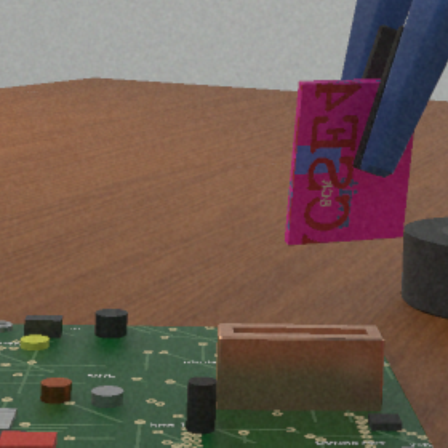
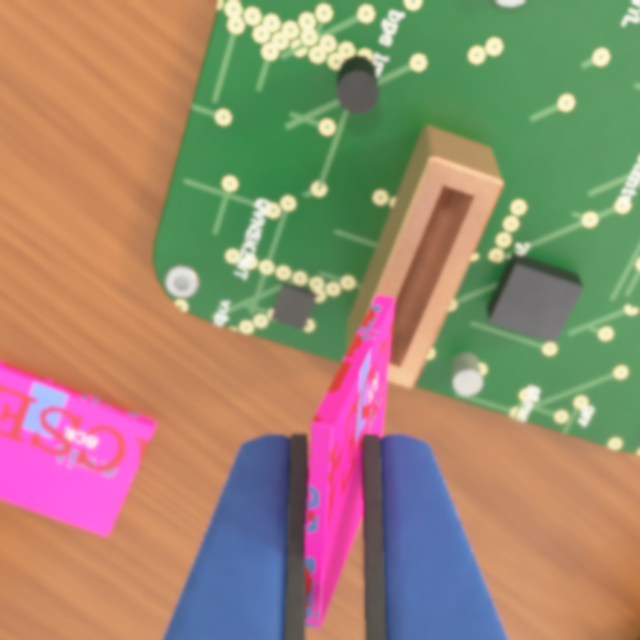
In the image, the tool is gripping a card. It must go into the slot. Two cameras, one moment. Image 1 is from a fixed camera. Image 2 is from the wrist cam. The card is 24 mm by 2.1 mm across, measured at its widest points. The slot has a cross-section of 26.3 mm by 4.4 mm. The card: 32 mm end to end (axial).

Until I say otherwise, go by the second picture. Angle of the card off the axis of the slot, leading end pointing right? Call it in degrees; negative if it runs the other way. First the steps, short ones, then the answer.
Leading end at x=377, y=387
30 mm back along its center line: x=320, y=521
If it were straight, that would be at x=382, y=536
The difference has a component of 60.9 px left
At about 10.12 px/mm, that's 60.9 / 10.12 = 6.0 mm
Its back end leans asin(6.0 / 30) = 12° that way, so its leading end points right
Final answer: 12
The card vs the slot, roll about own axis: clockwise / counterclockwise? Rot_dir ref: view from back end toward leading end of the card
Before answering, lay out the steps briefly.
Across its leading end, its midline runs from x=369, y=386 to x=386, y=388
Matched to the slot, that would run from x=369, y=384 to x=385, y=390
So it's rolled about 16° counterclockwise
Final answer: Counterclockwise
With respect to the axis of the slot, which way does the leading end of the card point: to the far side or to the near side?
Far side
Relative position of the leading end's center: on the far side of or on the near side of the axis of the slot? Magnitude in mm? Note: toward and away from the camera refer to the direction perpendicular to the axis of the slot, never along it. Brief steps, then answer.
The second picture: leading end at x=377, y=387, slot at x=420, y=280
The first picture: leading end at x=344, y=239, slot at x=300, y=330
Let g be the gap along the axis, d the offset away from the second picture's camera, and s the offset to the right in the second picture
s ≈ -6.5 mm
In the second picture it looks 12.0 mm out along the axis: 0.41 g + 0.91 d + 0.05 s = 12.0
In the first picture it looks 17.3 mm out along the axis: 0.97 g + 0.13 d + 0.22 s = 17.3
Solving: g = 18.6 mm, d = 5.2 mm
Final answer: Far side, 5.2 mm
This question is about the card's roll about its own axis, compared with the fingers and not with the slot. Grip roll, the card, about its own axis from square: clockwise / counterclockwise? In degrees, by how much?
Clockwise, 3 degrees
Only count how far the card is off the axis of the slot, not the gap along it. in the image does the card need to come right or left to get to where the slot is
right
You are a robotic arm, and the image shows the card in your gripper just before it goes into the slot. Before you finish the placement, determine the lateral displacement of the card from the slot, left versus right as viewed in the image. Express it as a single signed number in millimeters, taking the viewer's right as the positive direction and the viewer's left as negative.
-6.5 mm
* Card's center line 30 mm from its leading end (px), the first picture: x=359, y=90
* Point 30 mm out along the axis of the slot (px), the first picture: x=306, y=177
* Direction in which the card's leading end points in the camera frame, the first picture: [-0.09, 0.98, 0.19]
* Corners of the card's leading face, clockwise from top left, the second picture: x=377, y=294, x=394, y=296, x=378, y=472, x=362, y=469
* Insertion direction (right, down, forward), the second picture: [0.02, -0.54, 0.84]
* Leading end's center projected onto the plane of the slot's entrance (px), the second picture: x=375, y=320
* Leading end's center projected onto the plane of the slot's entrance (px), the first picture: x=340, y=336
